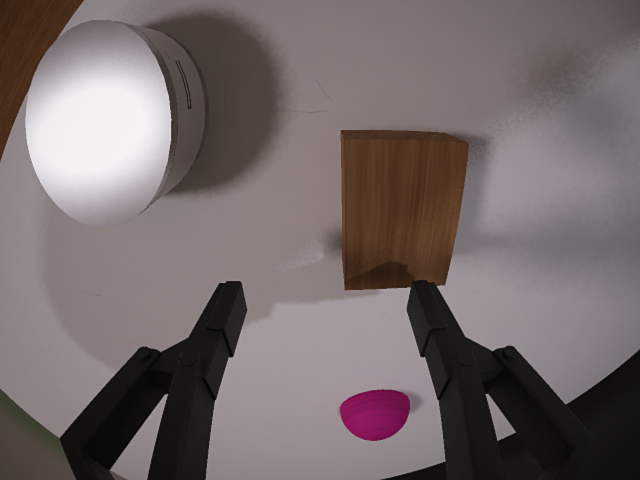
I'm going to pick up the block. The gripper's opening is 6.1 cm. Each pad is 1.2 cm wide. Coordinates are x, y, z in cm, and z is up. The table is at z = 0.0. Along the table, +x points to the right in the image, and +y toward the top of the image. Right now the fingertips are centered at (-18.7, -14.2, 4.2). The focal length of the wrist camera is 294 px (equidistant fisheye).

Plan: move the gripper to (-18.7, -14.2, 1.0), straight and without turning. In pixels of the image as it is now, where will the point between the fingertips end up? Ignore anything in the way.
(326, 251)

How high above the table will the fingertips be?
1.0 cm

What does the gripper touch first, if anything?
The block

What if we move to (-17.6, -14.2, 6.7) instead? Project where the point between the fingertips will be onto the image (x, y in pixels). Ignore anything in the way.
(364, 349)

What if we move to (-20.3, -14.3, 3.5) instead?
(286, 287)

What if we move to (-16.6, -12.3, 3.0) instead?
(386, 235)
